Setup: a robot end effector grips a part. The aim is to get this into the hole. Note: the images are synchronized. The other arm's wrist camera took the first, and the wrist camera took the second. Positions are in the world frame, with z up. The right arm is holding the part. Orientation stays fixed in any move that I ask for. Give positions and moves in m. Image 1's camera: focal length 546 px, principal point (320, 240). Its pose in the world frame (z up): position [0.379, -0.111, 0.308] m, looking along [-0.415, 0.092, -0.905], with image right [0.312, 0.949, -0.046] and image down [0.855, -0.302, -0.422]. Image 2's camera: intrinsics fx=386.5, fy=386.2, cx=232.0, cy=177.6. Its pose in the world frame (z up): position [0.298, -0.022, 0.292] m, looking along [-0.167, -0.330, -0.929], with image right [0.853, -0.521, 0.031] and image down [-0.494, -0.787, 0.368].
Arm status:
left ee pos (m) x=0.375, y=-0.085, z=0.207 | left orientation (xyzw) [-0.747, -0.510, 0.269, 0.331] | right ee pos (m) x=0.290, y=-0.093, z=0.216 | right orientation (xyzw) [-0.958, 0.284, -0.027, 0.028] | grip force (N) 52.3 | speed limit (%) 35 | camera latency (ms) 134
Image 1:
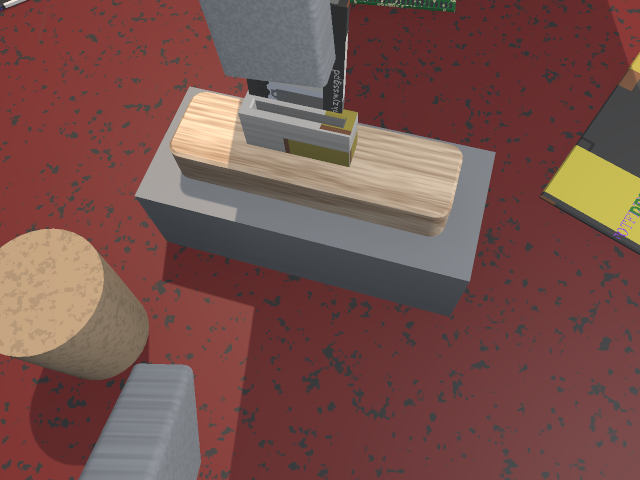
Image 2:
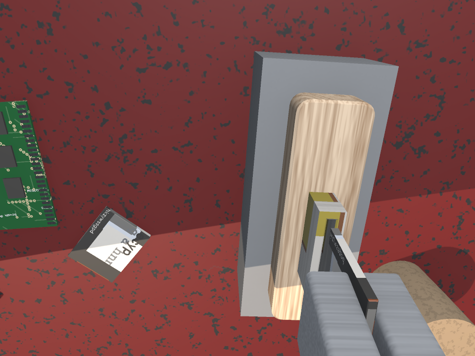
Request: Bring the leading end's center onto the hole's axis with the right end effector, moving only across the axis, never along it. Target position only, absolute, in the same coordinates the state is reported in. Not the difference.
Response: x=0.290, y=-0.093, z=0.216
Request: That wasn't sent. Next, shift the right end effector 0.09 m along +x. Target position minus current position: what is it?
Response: x=0.090, y=0.000, z=0.000
